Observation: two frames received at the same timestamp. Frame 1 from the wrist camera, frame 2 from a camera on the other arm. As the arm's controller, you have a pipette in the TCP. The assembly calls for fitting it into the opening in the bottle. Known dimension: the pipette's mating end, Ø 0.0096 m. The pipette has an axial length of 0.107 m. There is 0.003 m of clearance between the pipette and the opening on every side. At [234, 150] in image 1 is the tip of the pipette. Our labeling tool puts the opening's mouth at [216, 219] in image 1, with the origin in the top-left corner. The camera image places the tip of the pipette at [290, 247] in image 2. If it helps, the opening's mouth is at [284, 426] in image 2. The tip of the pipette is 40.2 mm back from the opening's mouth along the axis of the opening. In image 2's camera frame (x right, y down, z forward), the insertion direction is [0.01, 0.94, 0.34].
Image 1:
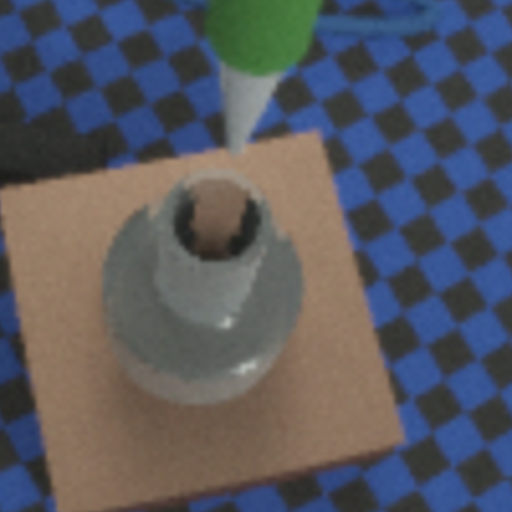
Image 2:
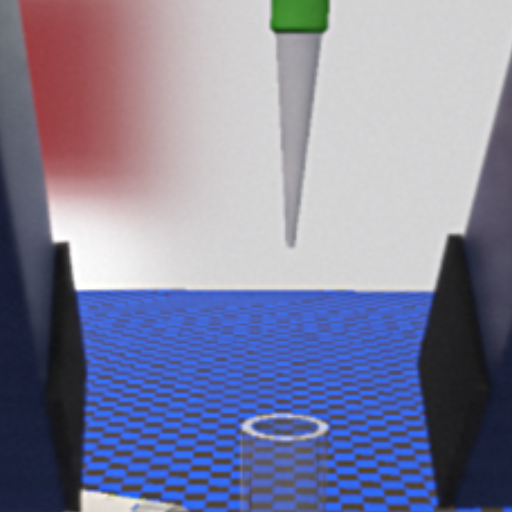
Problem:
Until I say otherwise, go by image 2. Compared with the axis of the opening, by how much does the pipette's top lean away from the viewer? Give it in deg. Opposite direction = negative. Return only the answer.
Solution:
+1
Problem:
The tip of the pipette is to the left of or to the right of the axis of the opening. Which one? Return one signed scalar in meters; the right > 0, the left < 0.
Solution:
0.000
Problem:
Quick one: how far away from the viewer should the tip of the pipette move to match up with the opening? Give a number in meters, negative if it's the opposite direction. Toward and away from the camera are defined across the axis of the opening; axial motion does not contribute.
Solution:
-0.001
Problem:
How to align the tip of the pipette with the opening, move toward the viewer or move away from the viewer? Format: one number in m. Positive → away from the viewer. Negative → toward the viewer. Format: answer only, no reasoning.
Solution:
-0.001
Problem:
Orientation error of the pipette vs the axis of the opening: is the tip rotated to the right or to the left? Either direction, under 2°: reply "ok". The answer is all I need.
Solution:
ok
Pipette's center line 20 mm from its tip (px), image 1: [243, 102]
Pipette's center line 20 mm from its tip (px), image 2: [294, 151]
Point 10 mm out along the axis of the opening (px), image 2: [285, 384]
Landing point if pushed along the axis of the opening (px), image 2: [286, 425]
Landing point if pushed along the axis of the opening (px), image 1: [217, 226]
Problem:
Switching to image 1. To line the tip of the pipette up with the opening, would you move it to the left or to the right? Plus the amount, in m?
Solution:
Left, 0.001 m
